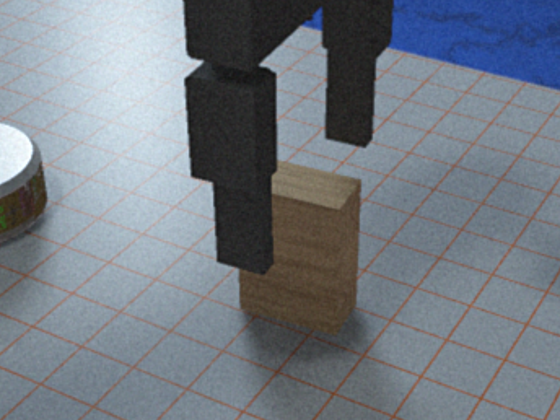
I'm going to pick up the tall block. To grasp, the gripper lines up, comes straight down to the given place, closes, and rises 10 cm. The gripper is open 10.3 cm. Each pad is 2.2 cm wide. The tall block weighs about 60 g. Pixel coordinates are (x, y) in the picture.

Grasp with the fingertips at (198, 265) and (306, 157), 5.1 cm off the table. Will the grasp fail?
No
